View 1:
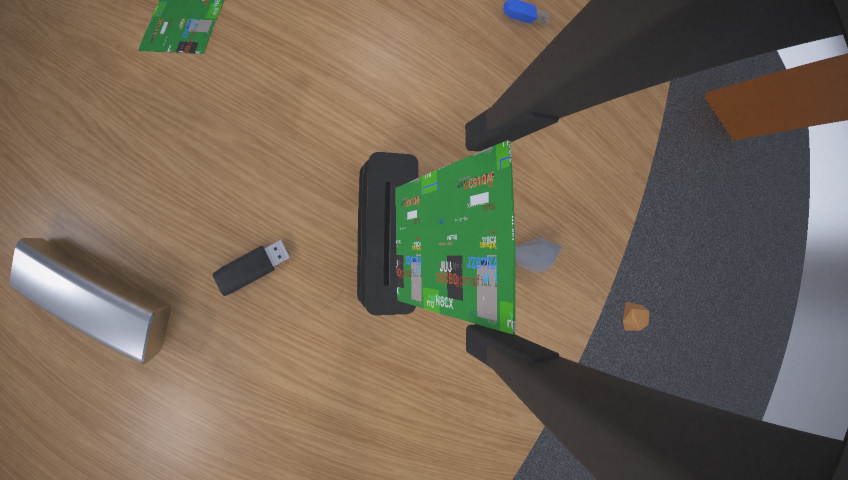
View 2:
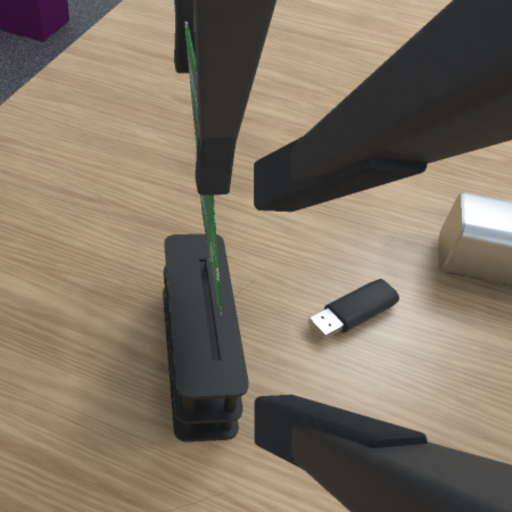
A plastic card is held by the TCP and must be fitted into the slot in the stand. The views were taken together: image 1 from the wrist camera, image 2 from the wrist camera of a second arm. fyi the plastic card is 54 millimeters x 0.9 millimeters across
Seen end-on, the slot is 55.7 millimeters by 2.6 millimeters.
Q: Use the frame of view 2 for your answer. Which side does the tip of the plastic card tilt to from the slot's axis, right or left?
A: right
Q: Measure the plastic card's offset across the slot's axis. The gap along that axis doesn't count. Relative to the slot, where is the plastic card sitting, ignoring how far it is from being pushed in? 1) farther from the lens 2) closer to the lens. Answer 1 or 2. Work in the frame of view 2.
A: 1
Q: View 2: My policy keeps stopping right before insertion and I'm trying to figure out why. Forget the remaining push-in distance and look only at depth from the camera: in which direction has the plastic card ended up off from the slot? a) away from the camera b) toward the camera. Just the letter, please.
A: a
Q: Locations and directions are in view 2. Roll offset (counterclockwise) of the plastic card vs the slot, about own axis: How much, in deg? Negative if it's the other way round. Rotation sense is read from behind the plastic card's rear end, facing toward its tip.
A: 1.2
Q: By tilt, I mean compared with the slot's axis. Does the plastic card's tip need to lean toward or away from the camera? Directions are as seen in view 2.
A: It needs to lean toward the camera.
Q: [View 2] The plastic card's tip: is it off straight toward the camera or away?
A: Away, by 3.9°.
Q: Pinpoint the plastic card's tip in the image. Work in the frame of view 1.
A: (396, 244)
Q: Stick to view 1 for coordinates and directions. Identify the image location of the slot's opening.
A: (387, 233)
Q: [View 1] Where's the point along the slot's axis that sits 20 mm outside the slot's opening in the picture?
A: (396, 233)
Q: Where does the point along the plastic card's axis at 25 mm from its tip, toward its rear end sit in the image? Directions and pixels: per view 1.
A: (419, 242)
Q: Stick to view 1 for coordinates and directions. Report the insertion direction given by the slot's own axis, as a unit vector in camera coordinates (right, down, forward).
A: [-0.31, 0.00, 0.95]
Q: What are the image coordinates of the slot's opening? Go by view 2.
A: (209, 305)
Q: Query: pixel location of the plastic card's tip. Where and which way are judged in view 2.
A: (211, 261)
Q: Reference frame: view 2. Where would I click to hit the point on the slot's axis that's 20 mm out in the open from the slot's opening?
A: (212, 273)
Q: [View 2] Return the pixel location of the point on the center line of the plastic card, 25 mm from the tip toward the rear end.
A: (207, 217)
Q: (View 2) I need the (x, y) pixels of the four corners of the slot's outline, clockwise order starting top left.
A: (199, 258), (205, 258), (219, 359), (213, 359)
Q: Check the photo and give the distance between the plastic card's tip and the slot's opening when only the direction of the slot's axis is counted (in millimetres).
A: 21
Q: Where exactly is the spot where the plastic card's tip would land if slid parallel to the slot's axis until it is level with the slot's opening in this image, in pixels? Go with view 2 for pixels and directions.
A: (207, 296)
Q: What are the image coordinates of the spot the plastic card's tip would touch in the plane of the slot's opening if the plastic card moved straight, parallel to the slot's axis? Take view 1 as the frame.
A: (387, 243)
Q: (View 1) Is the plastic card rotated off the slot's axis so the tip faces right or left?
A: left
